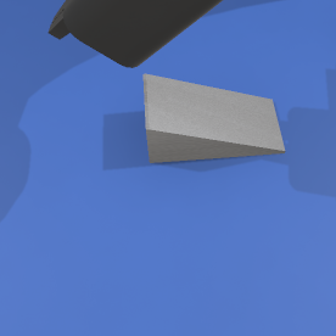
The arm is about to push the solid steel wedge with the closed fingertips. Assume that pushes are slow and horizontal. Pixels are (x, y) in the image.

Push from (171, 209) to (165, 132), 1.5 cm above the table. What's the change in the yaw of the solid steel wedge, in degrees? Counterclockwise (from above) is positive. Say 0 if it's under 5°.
-14
